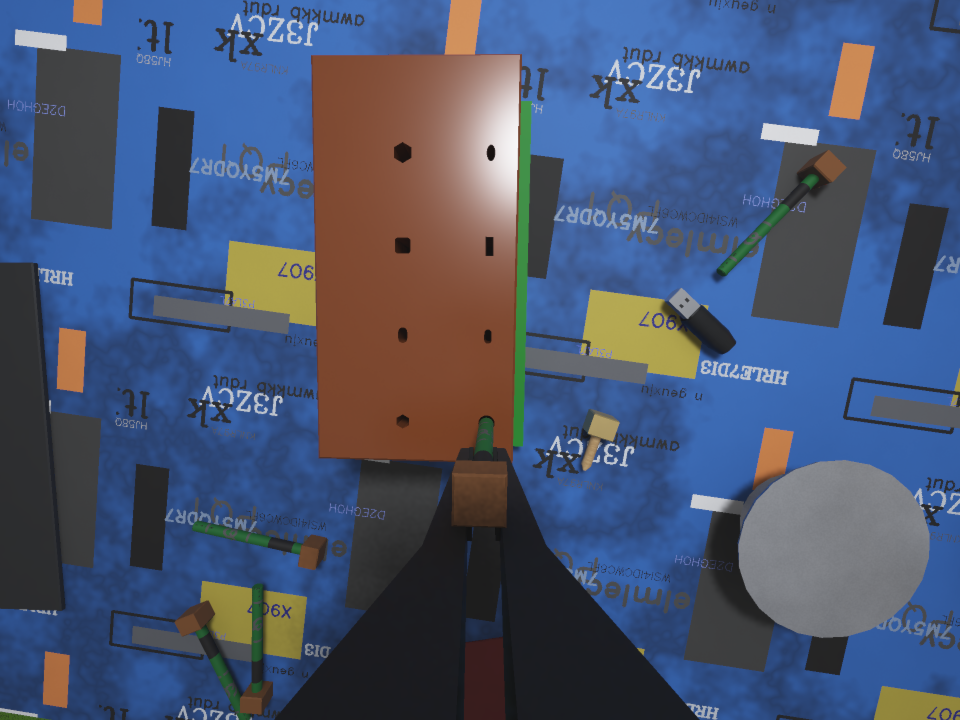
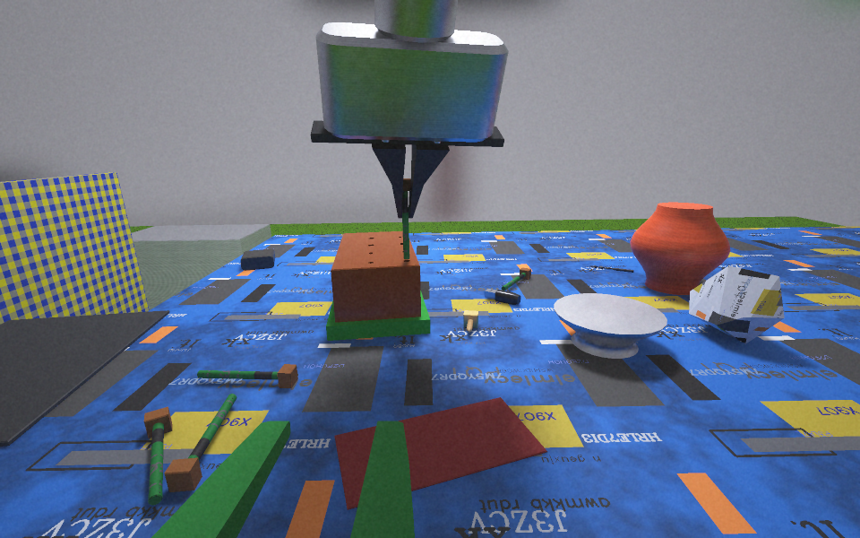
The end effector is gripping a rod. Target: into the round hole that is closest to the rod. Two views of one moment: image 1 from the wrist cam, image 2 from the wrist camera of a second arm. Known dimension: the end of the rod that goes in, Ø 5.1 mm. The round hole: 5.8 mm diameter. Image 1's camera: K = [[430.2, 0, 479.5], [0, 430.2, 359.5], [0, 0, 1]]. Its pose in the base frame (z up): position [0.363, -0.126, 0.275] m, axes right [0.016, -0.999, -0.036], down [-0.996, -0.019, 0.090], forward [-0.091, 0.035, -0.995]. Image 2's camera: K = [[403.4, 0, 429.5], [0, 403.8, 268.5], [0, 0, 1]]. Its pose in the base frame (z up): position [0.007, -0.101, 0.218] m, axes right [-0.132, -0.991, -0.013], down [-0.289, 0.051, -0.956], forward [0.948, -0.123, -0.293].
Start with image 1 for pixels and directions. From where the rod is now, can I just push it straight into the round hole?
Yes. It's lined up and straight, so push it straight in.
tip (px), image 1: (486, 424)
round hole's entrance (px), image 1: (486, 423)
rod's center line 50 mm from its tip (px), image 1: (481, 475)
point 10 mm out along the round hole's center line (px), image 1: (485, 430)
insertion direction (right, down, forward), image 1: [0.04, -0.09, 1.00]
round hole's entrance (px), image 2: (406, 260)
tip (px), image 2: (406, 258)
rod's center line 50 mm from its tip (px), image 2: (404, 197)
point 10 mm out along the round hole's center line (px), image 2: (406, 249)
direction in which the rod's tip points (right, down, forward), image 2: [0.01, 0.96, 0.29]
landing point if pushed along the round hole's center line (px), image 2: (406, 260)
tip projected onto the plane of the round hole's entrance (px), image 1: (486, 423)
